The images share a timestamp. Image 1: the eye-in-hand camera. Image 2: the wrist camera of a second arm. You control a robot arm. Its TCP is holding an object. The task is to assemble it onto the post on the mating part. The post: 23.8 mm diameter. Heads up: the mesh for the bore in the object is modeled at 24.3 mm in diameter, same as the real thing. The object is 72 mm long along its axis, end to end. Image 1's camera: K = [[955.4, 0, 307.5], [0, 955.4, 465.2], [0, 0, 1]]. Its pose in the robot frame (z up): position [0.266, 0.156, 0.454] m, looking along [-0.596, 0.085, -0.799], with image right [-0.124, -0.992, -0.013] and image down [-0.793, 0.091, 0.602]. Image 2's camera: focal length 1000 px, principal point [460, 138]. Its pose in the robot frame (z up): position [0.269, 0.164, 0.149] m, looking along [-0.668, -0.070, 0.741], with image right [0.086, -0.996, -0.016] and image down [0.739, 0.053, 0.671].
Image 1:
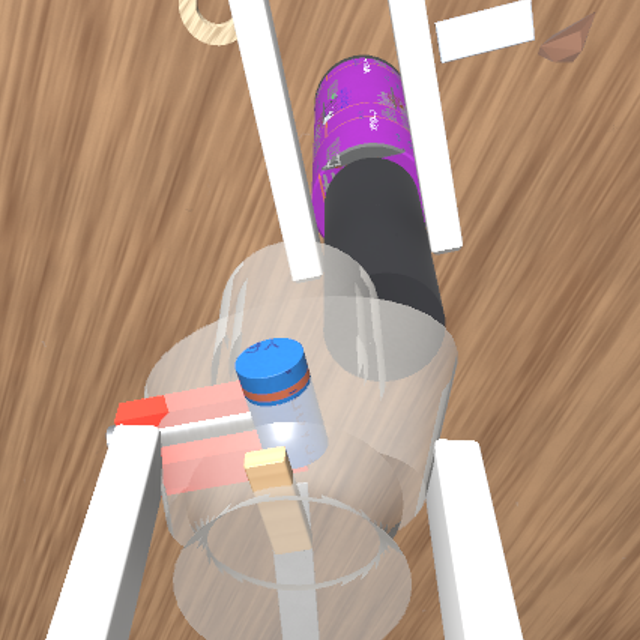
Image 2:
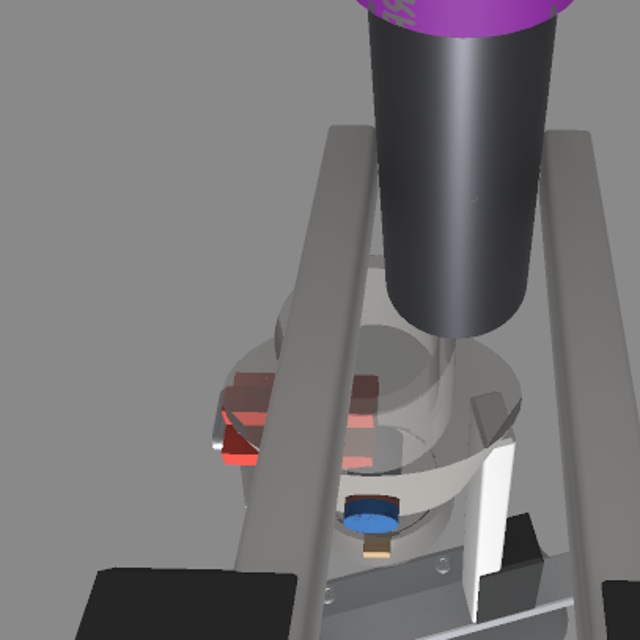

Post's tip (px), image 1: [384, 329]
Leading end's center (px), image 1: [300, 312]
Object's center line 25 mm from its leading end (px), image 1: [298, 387]
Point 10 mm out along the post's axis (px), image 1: [386, 354]
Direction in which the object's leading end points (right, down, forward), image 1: [0.01, -0.63, 0.78]
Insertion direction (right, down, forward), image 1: [0.02, -0.59, 0.81]
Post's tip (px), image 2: [456, 277]
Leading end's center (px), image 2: [365, 330]
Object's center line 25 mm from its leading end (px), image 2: [373, 397]
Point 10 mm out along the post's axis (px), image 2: [455, 310]
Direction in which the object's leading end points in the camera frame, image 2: [0.02, -0.64, -0.76]
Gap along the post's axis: 3.2 mm
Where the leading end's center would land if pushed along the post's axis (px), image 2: [364, 319]
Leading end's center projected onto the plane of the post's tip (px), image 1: [300, 304]

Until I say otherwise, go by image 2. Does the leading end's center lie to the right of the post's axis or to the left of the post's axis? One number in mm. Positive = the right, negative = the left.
-15.4

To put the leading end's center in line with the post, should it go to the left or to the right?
Right

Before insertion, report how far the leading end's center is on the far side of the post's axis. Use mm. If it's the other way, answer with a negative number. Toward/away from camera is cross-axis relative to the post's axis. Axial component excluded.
-7.5

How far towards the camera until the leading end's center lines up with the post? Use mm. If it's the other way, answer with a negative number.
-7.5

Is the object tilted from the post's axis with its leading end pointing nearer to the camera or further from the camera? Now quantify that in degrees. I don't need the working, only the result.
3° nearer
